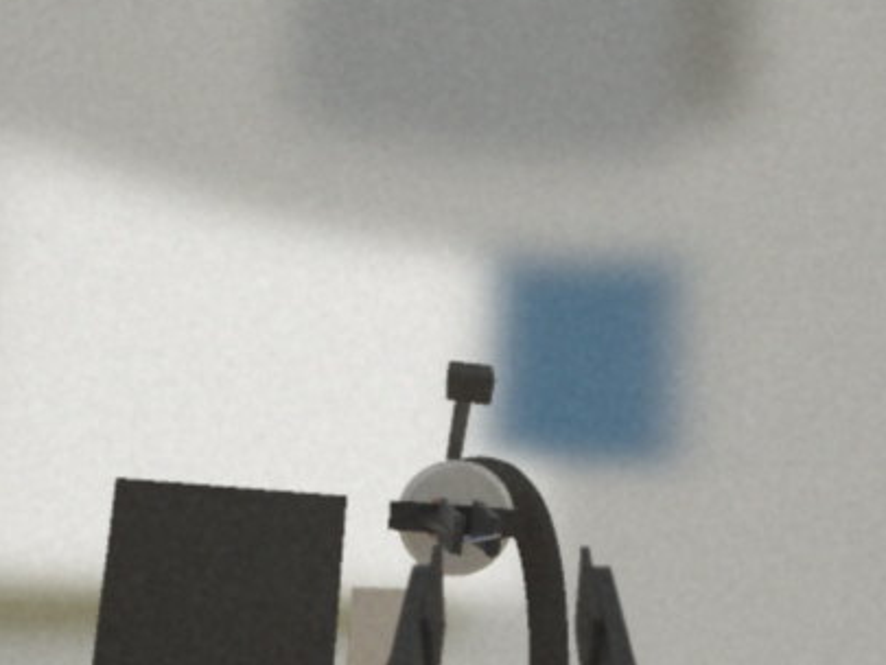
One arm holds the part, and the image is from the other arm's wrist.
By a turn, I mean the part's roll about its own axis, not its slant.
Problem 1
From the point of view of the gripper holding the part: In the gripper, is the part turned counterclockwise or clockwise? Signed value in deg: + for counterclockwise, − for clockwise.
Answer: -15
